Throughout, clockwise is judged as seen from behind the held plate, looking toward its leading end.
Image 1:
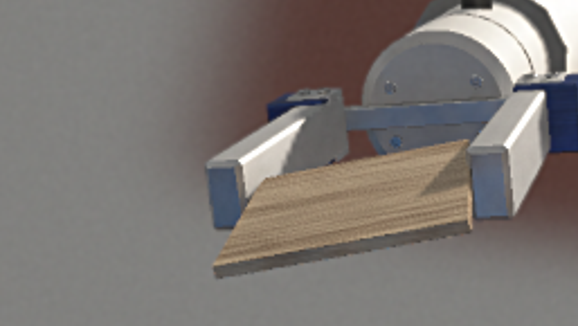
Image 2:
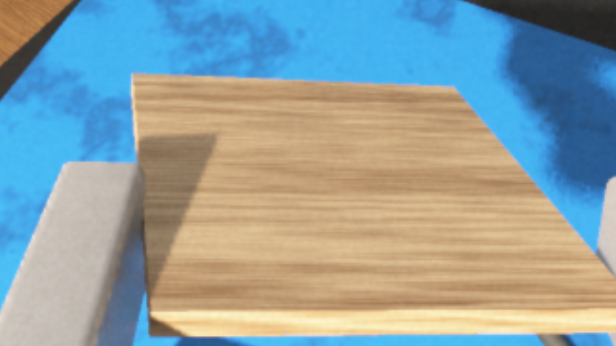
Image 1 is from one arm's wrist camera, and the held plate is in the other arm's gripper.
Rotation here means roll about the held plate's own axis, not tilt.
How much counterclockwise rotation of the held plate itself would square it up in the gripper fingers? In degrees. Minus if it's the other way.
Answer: 5
